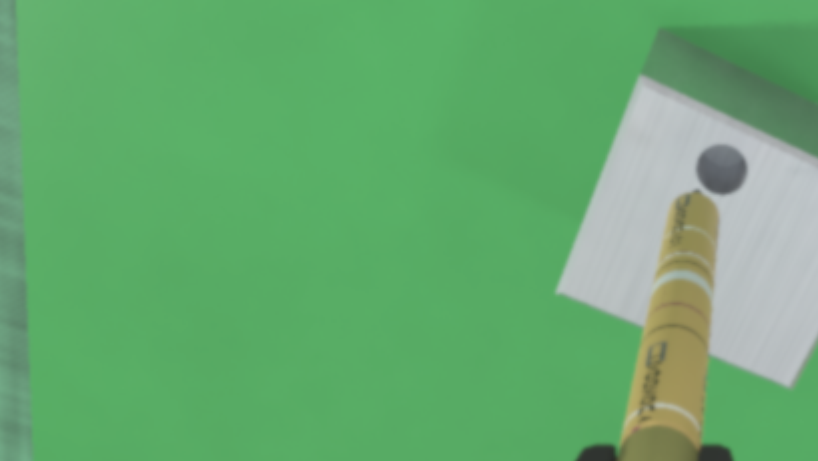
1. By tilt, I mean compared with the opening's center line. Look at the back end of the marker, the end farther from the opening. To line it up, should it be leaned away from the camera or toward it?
Away
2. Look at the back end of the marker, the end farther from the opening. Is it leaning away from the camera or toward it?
Toward it
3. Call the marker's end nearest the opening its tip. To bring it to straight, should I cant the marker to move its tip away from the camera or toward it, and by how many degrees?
Tip toward the camera, 2°
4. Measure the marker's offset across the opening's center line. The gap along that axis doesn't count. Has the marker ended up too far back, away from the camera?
Yes
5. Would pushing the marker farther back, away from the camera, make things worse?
Yes
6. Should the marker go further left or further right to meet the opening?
right
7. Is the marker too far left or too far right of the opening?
left
